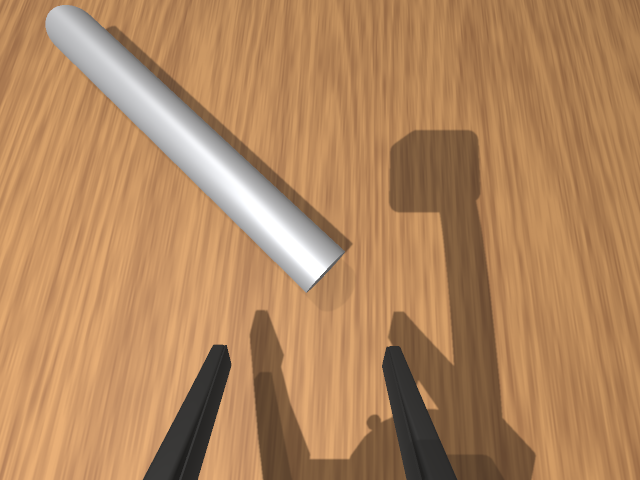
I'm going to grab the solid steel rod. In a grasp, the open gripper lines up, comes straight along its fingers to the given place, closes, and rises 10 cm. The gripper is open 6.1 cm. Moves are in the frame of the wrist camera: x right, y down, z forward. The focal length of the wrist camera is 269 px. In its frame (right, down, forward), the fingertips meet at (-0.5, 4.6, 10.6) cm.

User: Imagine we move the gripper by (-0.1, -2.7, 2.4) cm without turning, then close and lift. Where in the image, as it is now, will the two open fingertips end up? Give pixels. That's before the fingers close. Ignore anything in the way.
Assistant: (244, 277) and (370, 279)

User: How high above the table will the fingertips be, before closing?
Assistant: 1.1 cm

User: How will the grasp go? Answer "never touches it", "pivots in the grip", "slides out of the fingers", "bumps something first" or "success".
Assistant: slides out of the fingers
